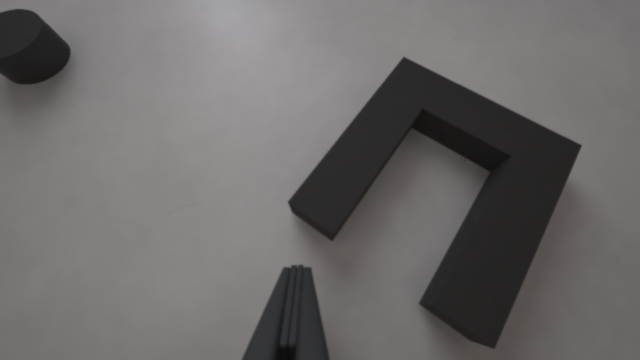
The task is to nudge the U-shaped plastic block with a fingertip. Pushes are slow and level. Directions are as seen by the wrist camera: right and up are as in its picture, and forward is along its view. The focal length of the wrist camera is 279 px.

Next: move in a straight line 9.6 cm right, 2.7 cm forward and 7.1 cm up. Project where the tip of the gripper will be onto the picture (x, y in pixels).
[499, 115]

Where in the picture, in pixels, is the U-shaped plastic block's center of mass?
[439, 169]

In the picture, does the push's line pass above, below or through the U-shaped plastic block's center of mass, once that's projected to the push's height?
Through it

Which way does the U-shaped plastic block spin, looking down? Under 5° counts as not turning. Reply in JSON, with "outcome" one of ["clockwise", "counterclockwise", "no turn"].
{"outcome": "no turn"}

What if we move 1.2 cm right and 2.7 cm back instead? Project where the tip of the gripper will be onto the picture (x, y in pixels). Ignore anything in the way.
[333, 315]

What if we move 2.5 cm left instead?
[234, 282]

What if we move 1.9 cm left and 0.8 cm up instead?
[249, 260]

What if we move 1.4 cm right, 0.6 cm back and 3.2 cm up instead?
[335, 201]

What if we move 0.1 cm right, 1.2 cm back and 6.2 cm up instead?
[299, 116]

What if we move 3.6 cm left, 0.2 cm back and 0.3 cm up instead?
[202, 277]
